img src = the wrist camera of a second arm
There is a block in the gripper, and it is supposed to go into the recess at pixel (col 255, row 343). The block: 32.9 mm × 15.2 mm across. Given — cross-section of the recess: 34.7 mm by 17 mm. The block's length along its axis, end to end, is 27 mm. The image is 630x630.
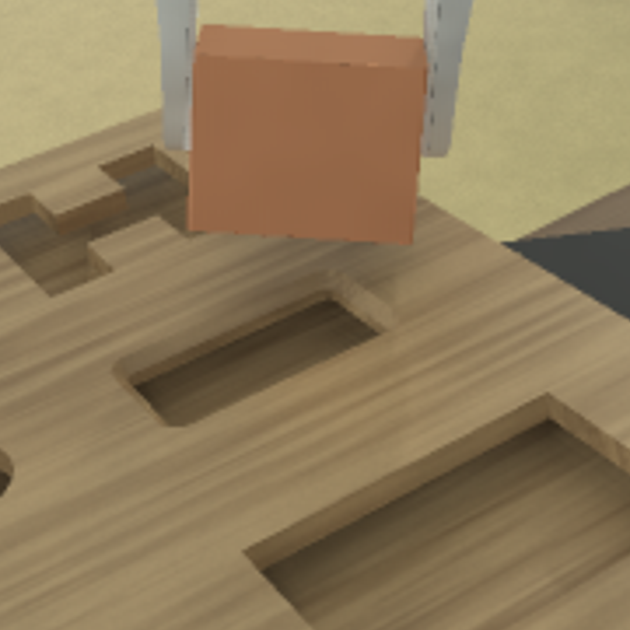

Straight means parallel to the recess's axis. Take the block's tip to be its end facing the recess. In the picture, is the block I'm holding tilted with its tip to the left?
Yes
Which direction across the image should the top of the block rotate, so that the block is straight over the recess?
Left
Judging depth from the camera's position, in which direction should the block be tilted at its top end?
Toward the camera's position
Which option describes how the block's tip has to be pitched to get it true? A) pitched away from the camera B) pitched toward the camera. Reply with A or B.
A
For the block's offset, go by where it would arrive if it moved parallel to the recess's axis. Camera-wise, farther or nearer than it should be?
Farther
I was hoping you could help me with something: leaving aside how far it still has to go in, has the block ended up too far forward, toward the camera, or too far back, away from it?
back
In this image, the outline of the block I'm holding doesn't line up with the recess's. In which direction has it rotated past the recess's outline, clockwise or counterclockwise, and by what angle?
Clockwise, 32°.
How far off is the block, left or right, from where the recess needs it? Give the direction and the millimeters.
9 mm right
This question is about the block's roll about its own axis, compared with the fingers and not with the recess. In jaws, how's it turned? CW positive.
+6°
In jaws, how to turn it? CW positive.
-6°
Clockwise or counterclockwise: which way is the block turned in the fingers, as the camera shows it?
clockwise
